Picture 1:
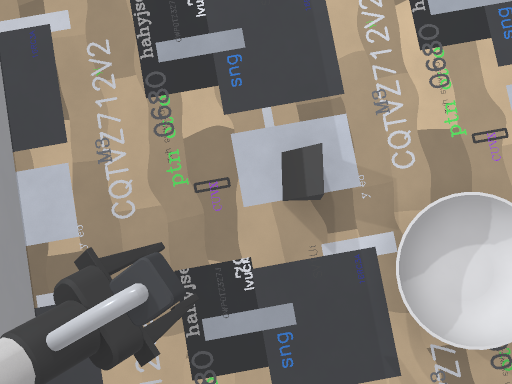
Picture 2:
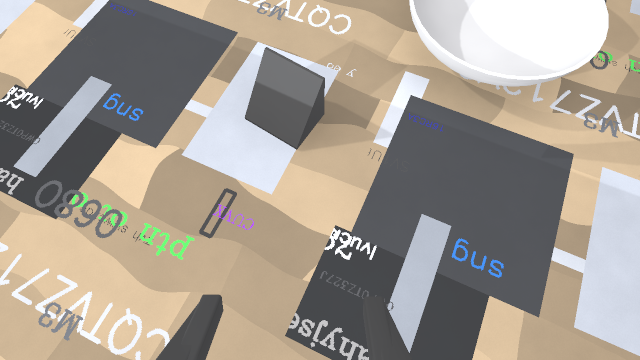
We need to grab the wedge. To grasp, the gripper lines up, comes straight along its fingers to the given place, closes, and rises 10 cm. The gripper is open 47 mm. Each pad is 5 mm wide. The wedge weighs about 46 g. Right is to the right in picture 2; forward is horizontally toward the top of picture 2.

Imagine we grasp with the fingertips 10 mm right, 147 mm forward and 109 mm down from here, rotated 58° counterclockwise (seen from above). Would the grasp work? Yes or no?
No
